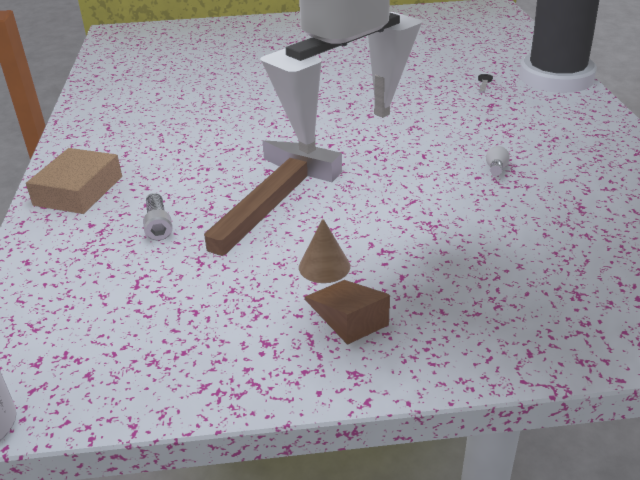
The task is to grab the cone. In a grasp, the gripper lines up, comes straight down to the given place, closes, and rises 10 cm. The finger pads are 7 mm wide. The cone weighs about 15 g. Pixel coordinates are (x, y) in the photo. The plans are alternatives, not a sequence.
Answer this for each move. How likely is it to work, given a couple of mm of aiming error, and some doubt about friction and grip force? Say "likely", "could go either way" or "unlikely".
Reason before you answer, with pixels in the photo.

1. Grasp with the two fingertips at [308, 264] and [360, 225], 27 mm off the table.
Way in: clear.
The fingers overlap it by 6 mm from their tips.
They meet a corner or a slope.
That's too steep for friction to hold.
Answer: unlikely

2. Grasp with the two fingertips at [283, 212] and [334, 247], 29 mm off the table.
Way in: clear.
The fingers overlap it by 19 mm from their tips.
Width at the pads: 17 mm
Once gripped, the pads press on it about 25° from head-on.
Weight: about 15 g
Center of mass: [324, 254], 1 mm horizontally from the middle of where it's gripped
The pads can hold that.
Answer: likely

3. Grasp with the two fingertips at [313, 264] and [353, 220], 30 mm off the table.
Way in: clear.
The fingers overlap it by 3 mm from their tips.
They meet a corner or a slope.
That's too steep for friction to hold.
Answer: unlikely

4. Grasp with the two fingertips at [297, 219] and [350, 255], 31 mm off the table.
Way in: clear.
The fingers overlap it by 17 mm from their tips.
Width at the pads: 15 mm
Once gripped, the pads press on it about 25° from head-on.
Weight: about 15 g
Center of mass: [324, 254], 0 mm horizontally from the middle of where it's gripped
The pads can hold that.
Answer: likely

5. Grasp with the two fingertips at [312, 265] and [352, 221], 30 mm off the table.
Way in: clear.
The fingers overlap it by 5 mm from their tips.
They meet a corner or a slope.
That's too steep for friction to hold.
Answer: unlikely
